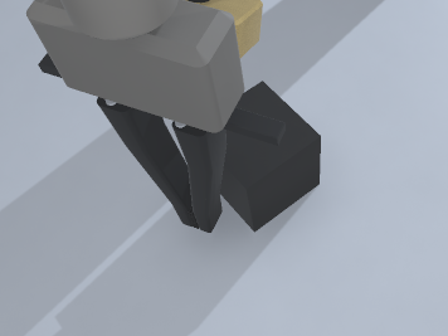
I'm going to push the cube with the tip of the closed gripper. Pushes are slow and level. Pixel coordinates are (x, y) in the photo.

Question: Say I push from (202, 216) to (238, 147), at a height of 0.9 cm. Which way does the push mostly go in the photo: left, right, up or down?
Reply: up

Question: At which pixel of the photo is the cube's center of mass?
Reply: (258, 157)

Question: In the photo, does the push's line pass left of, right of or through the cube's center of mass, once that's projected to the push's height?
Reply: Left of it

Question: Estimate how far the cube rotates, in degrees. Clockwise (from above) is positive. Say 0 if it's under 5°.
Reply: 30
